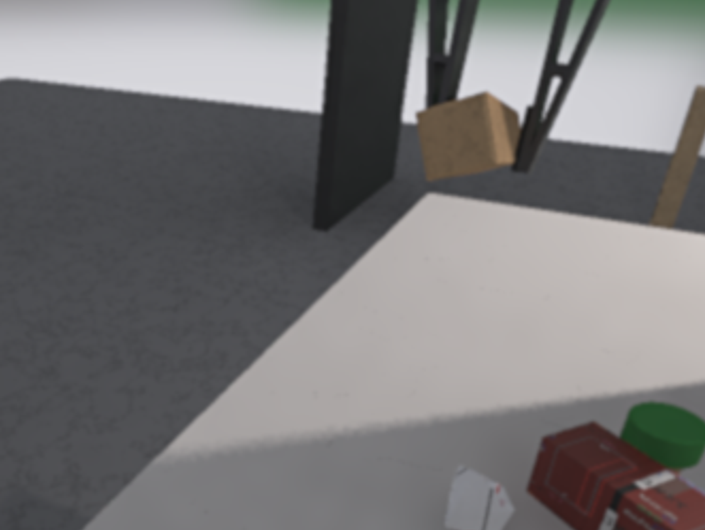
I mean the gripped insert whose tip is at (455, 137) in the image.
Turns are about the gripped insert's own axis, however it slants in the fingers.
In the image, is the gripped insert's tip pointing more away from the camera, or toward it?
Toward
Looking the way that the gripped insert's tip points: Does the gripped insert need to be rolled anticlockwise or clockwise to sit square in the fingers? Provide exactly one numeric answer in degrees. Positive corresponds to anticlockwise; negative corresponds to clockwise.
22
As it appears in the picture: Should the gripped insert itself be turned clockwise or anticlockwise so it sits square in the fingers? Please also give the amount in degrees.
22 deg clockwise
